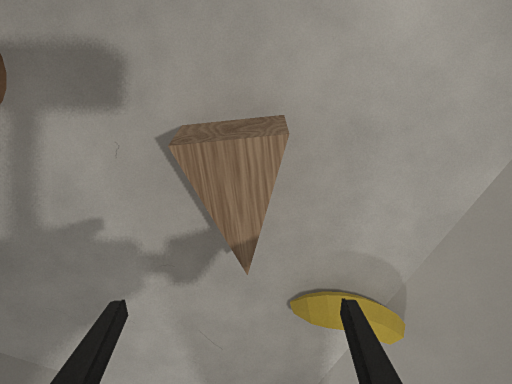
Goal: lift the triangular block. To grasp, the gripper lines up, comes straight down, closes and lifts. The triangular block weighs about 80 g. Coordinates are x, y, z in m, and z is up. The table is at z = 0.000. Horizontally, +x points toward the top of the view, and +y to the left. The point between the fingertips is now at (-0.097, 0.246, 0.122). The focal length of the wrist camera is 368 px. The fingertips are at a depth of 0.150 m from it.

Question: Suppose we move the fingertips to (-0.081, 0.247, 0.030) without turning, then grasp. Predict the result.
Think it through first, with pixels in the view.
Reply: Open fingertips: (169, 179) and (310, 178)
Their height above the table: 0.030 m
Way in: clear.
The fingers overlap it by 0.013 m from their tips.
Width at the pads: 0.049 m
Once gripped, the pads press on it about 20° from head-on.
Weight: about 80 g
Center of mass: (237, 176), 0.003 m horizontally from the middle of where it's gripped
The pads can hold that.
Answer: It's held firmly, and lifts cleanly.

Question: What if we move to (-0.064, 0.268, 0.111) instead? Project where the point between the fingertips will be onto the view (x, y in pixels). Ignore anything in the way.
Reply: (176, 222)

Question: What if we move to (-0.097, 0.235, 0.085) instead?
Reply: (260, 253)

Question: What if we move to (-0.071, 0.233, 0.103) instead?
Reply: (265, 227)

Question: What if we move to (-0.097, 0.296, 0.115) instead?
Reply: (117, 294)

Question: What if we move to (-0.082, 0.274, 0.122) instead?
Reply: (160, 277)

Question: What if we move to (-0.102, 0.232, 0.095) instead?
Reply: (265, 274)

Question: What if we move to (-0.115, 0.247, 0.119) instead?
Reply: (233, 334)
